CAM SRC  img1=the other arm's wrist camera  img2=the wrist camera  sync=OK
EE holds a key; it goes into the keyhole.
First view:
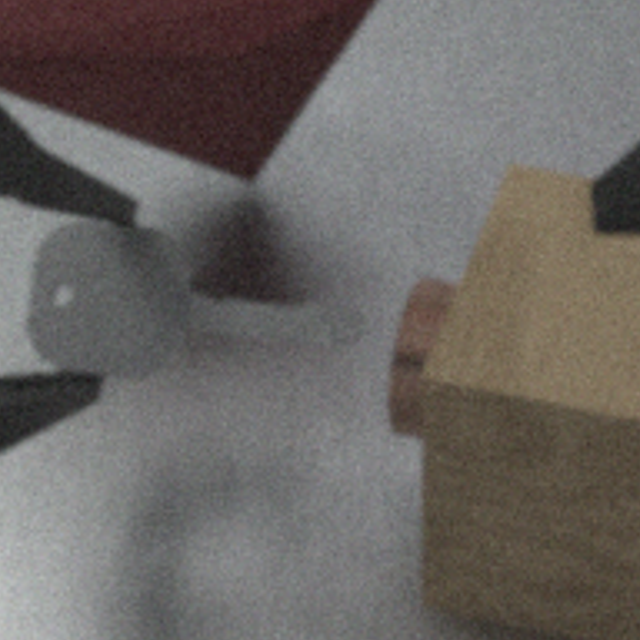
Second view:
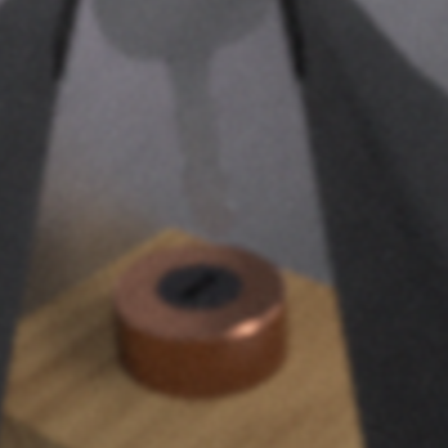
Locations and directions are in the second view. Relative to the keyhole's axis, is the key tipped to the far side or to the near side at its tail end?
Near side
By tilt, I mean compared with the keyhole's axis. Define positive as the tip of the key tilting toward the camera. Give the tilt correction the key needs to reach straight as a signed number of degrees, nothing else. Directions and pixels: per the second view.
5.8
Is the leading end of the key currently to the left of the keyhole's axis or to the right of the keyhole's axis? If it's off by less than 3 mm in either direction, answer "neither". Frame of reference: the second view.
Right
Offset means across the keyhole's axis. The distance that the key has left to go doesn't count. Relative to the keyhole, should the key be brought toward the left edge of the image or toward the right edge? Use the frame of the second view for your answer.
It should be brought toward the left edge.
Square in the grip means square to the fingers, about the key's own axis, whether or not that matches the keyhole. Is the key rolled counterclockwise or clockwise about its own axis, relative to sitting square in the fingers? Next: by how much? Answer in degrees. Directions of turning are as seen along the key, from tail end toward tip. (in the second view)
Hard to tell from this view: probably between 2.0 deg counterclockwise and 41.0 deg counterclockwise. A closer look or another angle would help.
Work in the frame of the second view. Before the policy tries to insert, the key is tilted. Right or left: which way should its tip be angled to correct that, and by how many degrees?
Left, 5.1 degrees
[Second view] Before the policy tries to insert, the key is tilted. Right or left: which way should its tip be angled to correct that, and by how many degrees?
Left, 5.1 degrees
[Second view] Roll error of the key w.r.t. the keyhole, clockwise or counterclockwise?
Clockwise
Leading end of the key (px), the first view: [366, 325]
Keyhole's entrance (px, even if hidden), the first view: [409, 355]
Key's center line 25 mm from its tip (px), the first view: [223, 311]
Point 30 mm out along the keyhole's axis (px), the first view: [242, 323]
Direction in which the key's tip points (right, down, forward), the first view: [0.99, 0.10, -0.02]
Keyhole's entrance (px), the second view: [199, 286]
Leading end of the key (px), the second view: [219, 233]
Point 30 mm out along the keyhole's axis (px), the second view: [189, 107]
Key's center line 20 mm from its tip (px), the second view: [202, 120]
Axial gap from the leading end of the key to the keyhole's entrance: 8 mm
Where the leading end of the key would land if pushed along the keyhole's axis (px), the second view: [222, 282]
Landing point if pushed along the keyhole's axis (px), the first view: [414, 334]
